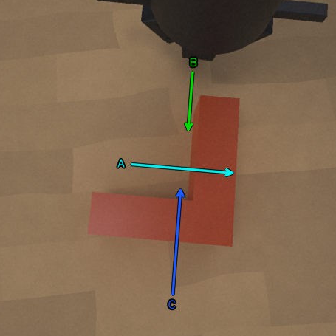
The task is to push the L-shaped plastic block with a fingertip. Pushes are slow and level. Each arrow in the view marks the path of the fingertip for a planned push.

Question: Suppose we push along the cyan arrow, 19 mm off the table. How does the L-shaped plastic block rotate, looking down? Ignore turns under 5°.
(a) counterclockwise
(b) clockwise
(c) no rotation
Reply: b
